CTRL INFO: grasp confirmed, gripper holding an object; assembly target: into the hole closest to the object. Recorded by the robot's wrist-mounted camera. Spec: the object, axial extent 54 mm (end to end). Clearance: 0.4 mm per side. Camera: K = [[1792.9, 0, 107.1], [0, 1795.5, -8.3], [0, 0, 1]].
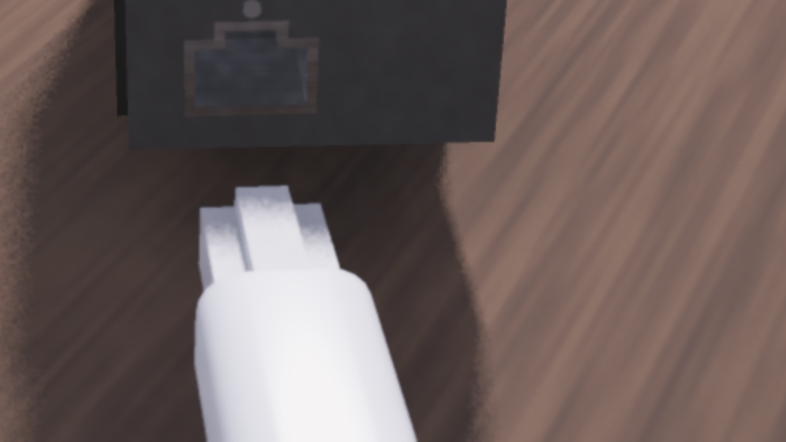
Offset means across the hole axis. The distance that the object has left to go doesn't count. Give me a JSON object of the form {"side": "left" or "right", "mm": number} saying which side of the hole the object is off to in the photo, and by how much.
{"side": "left", "mm": 1.3}
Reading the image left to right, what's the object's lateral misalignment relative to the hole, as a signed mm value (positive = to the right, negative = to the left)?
-1.3 mm
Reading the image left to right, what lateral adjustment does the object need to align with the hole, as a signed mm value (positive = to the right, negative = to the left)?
+1.3 mm
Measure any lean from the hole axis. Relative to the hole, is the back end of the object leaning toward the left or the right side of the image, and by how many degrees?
Toward the right side, 3.6 degrees
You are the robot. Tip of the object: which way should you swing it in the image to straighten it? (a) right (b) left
a
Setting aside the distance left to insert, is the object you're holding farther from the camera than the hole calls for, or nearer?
Farther
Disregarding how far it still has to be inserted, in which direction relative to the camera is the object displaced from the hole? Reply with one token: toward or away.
away
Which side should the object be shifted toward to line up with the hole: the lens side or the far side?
the lens side
